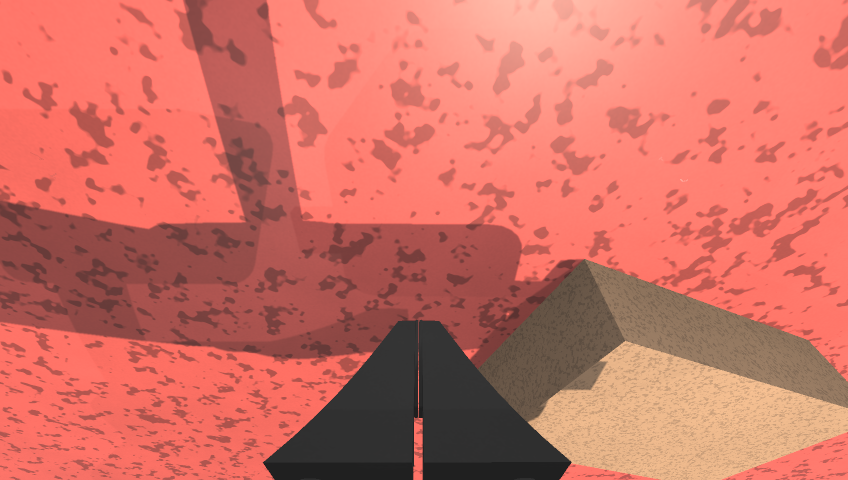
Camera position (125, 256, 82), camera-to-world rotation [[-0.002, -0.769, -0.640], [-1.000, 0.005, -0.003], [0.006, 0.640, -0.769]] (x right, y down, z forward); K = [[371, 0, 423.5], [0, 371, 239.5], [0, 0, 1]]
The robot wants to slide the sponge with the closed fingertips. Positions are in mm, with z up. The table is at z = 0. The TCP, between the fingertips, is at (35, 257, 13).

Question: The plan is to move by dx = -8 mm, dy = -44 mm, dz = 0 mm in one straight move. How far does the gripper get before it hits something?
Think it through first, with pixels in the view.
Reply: Path of the gripper's tip: (418, 325) to (560, 341)
Height above the table: 13 mm to 13 mm
After 27 mm, a finger hits the sponge at (558, 392).
Answer: About 27 mm
